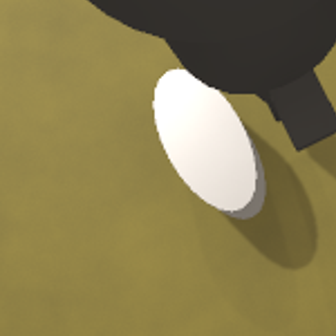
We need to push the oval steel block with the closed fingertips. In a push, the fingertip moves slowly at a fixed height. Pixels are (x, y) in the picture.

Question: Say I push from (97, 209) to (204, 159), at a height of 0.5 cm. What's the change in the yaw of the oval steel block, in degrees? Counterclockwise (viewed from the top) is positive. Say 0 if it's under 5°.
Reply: 0
